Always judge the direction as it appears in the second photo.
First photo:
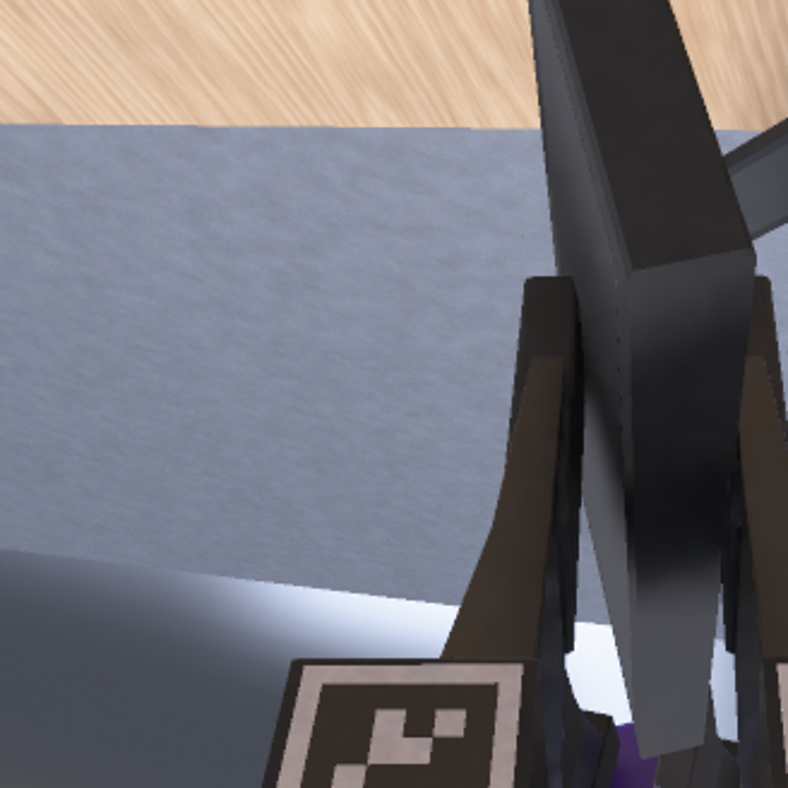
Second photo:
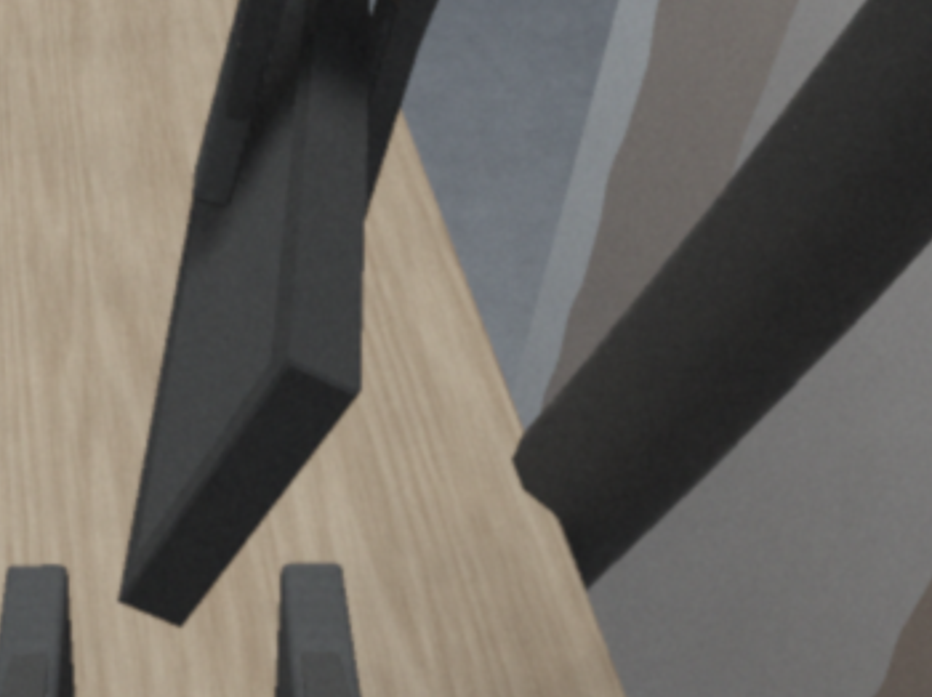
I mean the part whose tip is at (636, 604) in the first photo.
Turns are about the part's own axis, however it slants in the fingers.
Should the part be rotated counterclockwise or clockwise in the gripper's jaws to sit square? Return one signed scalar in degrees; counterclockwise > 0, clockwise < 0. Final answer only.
+13.1

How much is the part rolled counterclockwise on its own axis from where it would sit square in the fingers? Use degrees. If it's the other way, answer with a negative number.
-13.1
